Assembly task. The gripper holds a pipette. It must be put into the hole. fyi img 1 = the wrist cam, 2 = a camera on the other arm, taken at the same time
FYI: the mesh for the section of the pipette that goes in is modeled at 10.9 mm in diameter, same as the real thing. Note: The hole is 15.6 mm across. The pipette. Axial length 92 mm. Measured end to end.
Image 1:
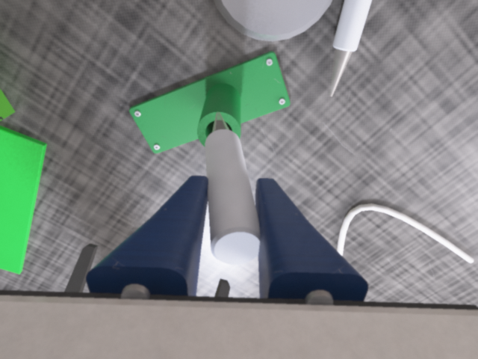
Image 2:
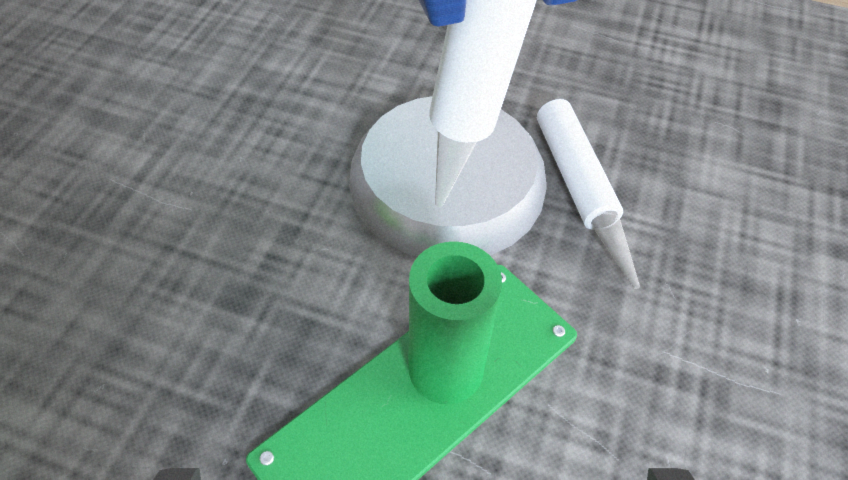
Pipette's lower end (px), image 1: (218, 114)
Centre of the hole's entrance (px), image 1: (218, 132)
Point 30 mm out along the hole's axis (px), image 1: (215, 158)
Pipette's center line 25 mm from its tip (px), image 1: (221, 137)
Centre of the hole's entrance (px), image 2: (455, 279)
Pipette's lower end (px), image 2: (439, 203)
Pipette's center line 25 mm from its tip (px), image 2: (456, 139)
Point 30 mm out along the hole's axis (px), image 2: (463, 209)
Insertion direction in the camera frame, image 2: [-0.02, 0.59, 0.81]
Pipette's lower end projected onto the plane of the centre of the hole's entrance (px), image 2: (437, 232)
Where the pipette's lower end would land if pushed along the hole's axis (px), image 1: (219, 105)

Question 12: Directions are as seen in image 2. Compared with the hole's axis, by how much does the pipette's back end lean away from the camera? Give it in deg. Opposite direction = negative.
0

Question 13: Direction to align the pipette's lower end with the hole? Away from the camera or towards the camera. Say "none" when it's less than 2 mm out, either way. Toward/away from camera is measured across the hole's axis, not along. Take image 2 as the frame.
Towards

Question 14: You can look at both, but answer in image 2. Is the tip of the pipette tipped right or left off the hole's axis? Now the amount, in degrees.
Left, 7°

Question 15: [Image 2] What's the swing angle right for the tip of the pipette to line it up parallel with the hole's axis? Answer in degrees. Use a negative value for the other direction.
+7
